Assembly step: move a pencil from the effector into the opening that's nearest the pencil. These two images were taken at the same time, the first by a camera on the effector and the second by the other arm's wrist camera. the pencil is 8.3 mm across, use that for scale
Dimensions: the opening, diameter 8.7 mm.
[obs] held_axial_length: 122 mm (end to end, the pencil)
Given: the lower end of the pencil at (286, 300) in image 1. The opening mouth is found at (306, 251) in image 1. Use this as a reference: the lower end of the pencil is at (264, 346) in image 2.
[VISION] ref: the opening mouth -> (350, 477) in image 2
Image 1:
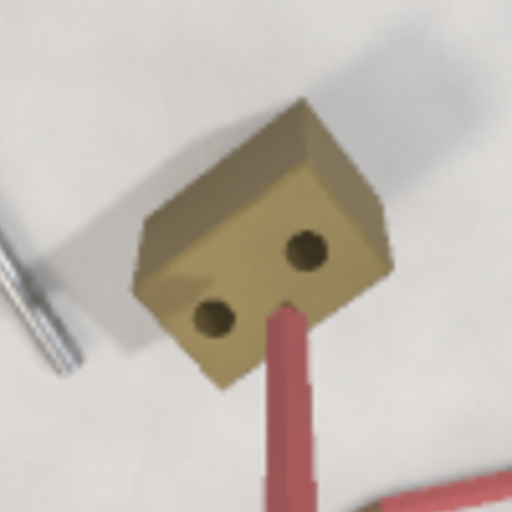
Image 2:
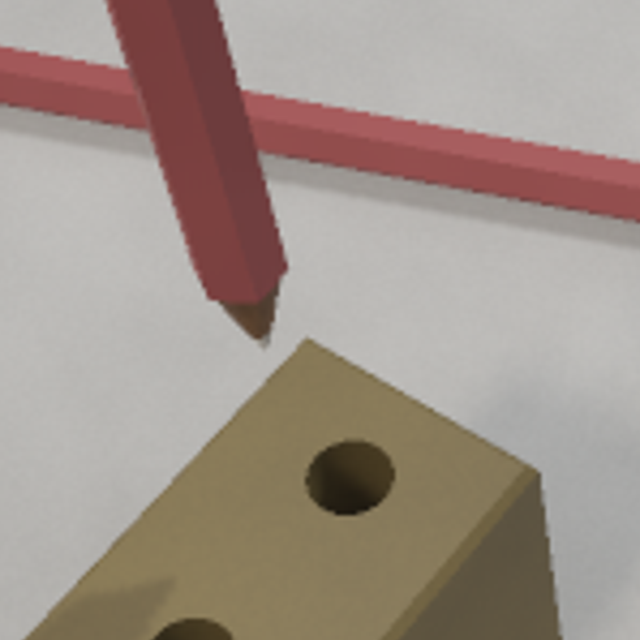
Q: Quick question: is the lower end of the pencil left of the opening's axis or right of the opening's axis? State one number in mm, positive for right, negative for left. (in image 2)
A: -4.3
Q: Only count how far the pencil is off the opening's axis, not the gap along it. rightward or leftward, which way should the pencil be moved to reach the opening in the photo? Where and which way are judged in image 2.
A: rightward
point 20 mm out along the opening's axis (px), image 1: (309, 292)
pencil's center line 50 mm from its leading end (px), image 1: (289, 433)
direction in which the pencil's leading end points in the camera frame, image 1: [0.00, -0.55, 0.84]
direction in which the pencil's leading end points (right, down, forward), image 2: [0.00, 0.54, 0.84]
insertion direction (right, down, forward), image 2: [0.00, 0.54, 0.84]
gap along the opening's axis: 23.9 mm
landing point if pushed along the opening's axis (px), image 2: (307, 487)
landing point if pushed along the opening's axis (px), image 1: (285, 250)
